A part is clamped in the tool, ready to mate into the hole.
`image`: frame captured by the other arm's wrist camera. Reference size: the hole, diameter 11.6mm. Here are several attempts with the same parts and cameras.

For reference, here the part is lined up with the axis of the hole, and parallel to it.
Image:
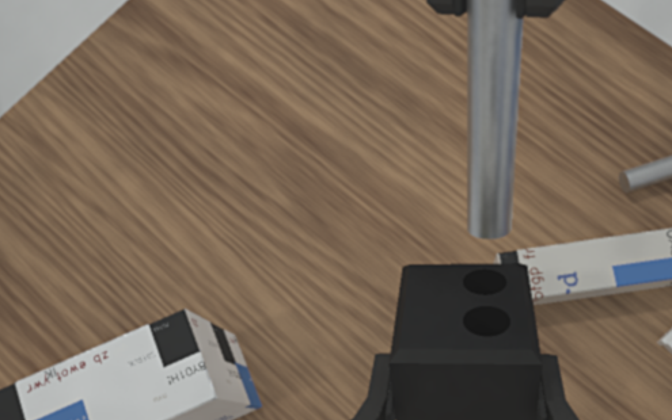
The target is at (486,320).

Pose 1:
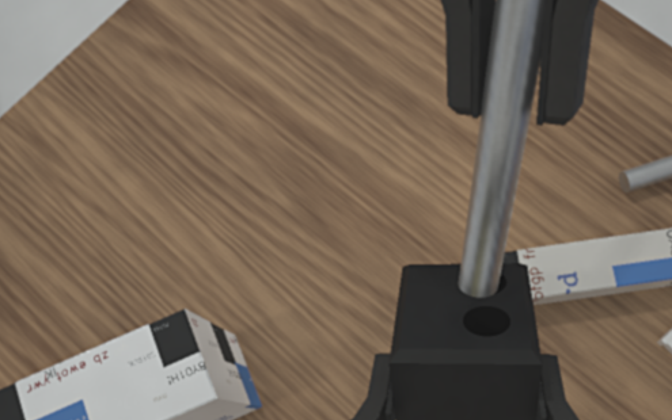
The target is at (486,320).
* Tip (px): (477,284)
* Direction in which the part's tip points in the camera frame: [-0.03, 0.75, 0.66]

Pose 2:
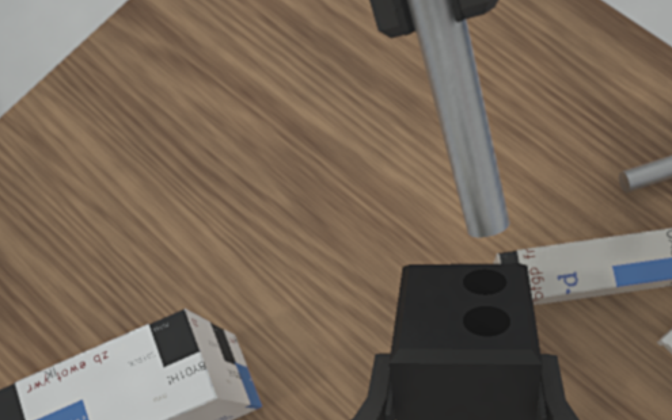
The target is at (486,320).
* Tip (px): (488,226)
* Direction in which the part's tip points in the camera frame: [0.29, 0.82, 0.50]

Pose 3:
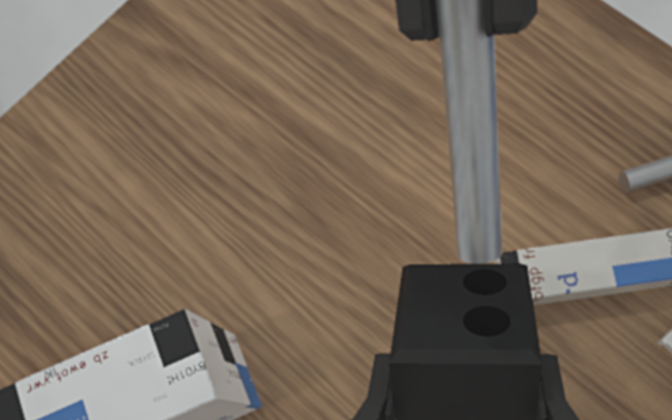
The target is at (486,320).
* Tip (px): (480,252)
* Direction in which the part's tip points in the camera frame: [0.13, 0.84, 0.52]

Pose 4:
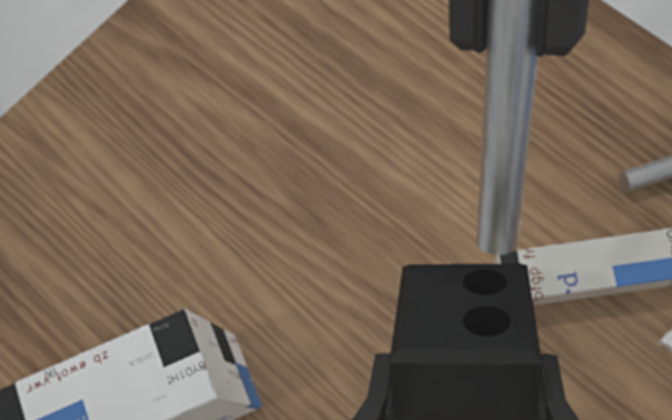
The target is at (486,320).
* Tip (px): (497,242)
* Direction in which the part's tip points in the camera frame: [0.05, 0.77, 0.64]

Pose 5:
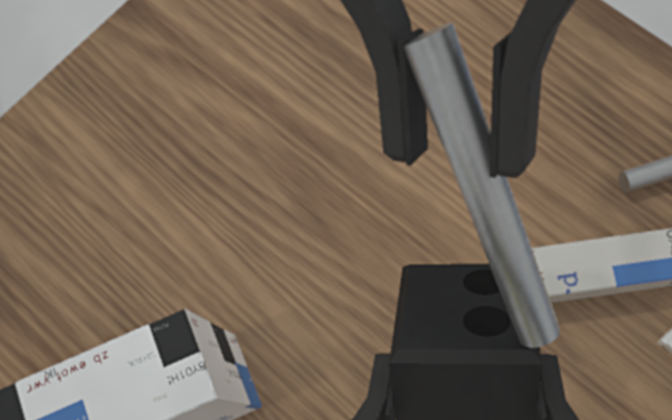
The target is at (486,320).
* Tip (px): (539,334)
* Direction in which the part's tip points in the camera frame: [0.40, 0.80, 0.45]

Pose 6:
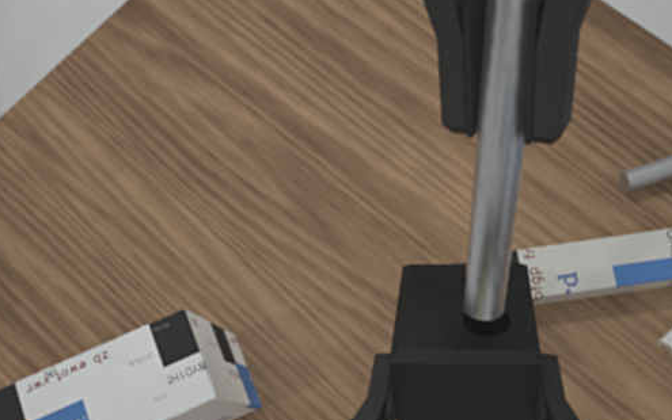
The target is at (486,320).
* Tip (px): (483,308)
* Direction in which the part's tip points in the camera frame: [0.01, 0.80, 0.59]

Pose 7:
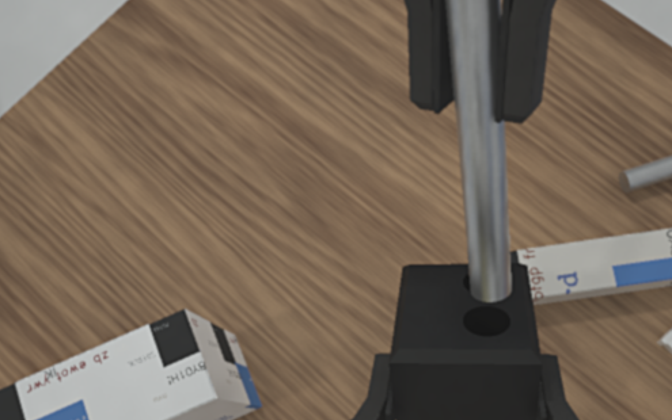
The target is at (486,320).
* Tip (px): (490,289)
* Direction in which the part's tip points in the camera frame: [0.15, 0.80, 0.59]
